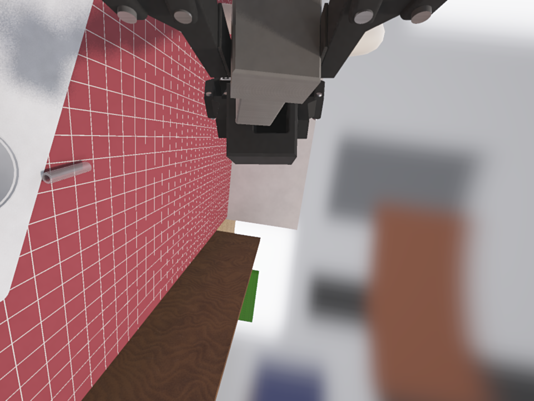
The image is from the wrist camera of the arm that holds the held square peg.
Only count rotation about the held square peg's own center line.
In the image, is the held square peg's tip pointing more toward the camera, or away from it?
away
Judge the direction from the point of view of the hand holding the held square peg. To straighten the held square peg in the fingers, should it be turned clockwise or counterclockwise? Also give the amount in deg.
0°
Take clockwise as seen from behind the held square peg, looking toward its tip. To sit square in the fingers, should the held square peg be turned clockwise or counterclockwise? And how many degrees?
0°
